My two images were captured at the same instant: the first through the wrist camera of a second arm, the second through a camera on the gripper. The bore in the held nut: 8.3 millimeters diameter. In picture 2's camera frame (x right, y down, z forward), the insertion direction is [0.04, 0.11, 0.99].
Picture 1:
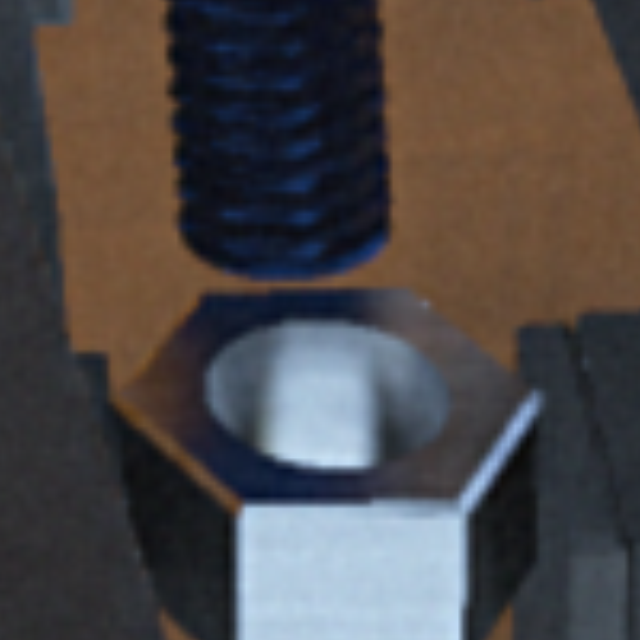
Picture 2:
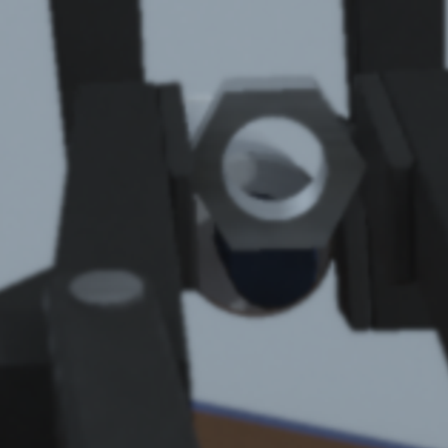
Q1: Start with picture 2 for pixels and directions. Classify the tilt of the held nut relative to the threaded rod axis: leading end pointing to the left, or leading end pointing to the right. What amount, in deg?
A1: 3° right
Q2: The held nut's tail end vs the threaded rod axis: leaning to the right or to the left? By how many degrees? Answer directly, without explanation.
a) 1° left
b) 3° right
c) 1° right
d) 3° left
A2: d
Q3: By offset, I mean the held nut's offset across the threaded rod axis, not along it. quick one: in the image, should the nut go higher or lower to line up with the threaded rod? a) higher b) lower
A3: b
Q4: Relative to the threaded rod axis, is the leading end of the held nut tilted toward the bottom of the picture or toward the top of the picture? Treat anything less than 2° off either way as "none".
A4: Up
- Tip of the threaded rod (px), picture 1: (285, 234)
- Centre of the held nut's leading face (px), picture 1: (328, 392)
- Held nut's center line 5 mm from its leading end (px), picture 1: (325, 516)
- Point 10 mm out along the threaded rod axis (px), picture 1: (300, 488)
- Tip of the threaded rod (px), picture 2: (272, 263)
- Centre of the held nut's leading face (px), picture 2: (271, 152)
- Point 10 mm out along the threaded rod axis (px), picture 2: (283, 279)
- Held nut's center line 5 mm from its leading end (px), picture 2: (273, 164)
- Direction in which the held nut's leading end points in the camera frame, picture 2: [0.09, -0.01, 1.00]
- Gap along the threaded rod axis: 0.0012 m
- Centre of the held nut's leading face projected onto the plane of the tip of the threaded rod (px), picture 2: (270, 151)
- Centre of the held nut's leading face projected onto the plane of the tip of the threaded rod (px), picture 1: (326, 360)
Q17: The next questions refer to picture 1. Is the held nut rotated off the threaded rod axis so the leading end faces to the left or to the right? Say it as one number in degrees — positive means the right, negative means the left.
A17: 4
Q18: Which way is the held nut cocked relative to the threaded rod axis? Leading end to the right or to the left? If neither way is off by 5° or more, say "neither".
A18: neither
